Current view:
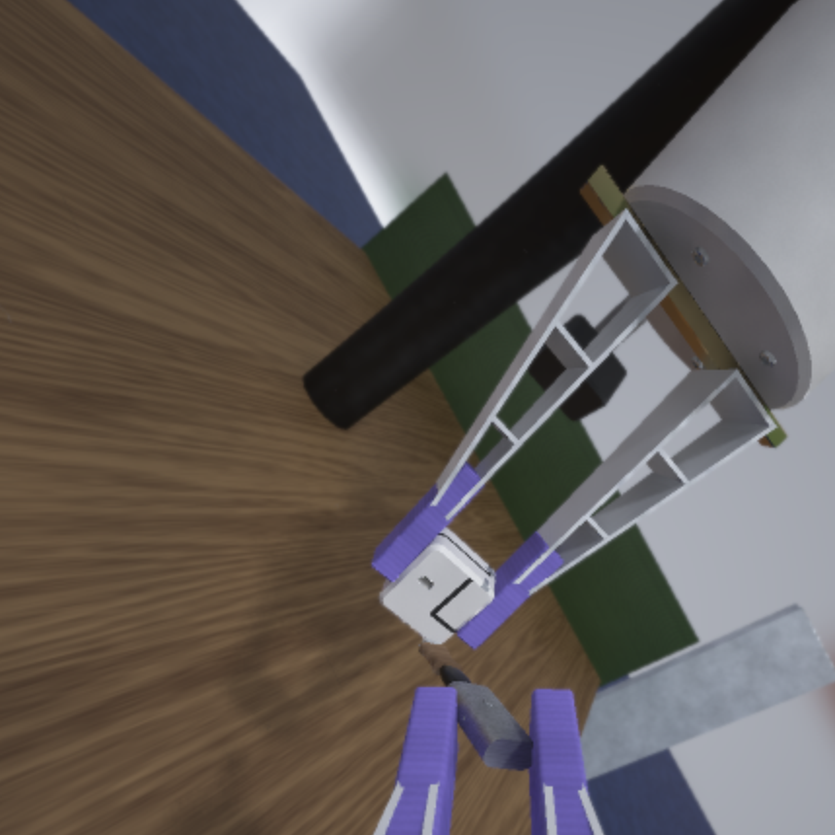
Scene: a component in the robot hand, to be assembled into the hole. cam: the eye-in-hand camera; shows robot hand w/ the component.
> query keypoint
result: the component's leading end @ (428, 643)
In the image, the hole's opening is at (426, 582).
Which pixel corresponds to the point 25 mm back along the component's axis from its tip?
(457, 683)
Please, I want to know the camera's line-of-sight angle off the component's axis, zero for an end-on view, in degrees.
30
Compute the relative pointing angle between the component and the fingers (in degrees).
26
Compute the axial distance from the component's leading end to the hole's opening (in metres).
0.0277
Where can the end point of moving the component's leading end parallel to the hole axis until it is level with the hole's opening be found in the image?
(438, 596)
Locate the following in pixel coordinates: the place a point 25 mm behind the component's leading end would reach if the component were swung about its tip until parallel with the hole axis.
(415, 699)
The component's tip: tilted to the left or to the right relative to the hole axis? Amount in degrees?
22° left
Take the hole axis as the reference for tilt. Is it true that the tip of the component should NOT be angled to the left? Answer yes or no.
yes
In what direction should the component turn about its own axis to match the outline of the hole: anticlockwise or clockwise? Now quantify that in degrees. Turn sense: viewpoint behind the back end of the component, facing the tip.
Unclear from this view: somewhere between 45° clockwise and 11° clockwise. I'd look again from closer, or from another side.
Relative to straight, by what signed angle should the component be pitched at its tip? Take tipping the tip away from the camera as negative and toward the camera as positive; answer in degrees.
+15°
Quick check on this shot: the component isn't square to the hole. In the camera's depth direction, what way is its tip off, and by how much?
Away from the camera, 15°
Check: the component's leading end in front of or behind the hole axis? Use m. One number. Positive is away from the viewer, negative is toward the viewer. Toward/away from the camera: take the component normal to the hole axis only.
+0.0040
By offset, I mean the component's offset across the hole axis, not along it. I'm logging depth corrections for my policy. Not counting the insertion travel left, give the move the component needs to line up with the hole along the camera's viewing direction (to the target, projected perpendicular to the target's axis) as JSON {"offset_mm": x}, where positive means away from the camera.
{"offset_mm": -4.0}
